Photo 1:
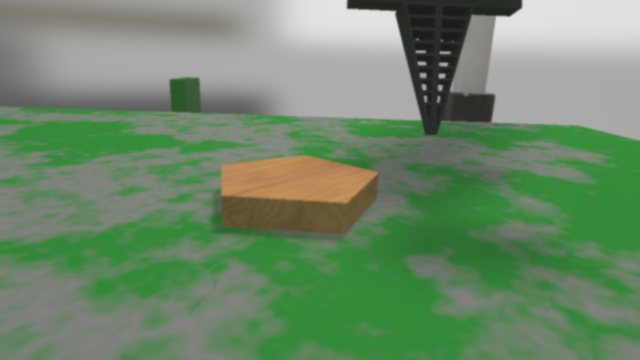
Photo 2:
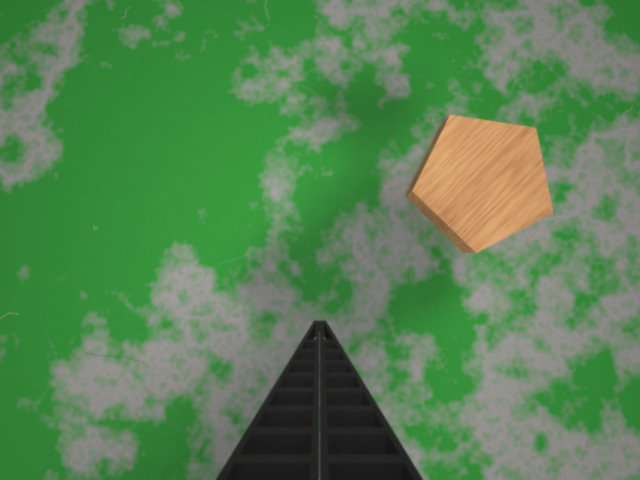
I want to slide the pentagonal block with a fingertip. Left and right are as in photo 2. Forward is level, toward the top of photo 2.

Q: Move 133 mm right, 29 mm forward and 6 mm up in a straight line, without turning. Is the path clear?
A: Yes.
